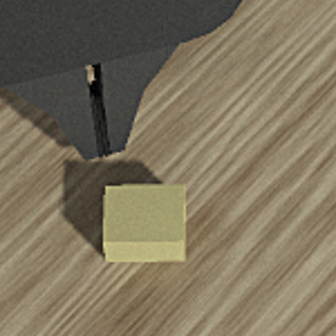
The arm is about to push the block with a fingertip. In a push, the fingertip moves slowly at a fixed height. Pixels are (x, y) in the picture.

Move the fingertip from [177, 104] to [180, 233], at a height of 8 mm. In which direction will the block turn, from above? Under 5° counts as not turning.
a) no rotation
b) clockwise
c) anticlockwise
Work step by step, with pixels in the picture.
In the picture, it goes mostly down.
The center of mass is at [145, 223].
The push's line passes right of the center of mass.
Pushing down, right of the center of mass, turns it clockwise.
Answer: b
